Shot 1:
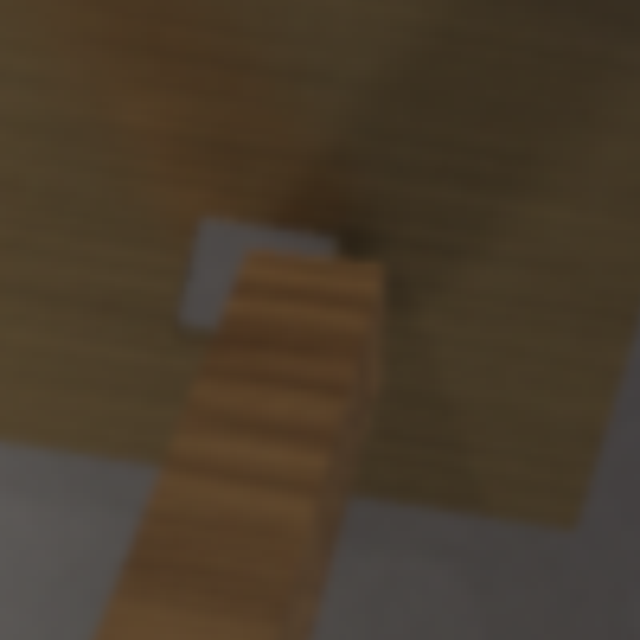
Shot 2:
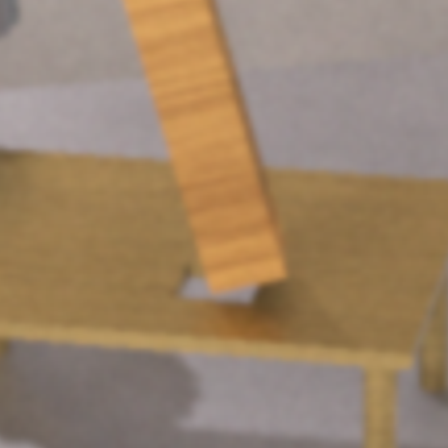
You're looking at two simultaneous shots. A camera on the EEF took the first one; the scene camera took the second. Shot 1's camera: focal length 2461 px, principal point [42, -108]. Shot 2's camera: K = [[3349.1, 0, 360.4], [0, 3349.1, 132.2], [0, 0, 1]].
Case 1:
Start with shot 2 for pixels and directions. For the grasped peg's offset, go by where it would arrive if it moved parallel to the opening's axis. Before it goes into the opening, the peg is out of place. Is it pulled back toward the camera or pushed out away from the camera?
Pulled back
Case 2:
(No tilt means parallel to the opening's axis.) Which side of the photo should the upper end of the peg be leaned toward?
The right.
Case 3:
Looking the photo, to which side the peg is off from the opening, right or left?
Right
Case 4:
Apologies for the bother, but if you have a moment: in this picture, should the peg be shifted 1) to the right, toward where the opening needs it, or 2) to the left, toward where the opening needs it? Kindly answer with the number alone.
2
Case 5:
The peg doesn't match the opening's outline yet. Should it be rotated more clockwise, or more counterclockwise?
It should be rotated more clockwise.
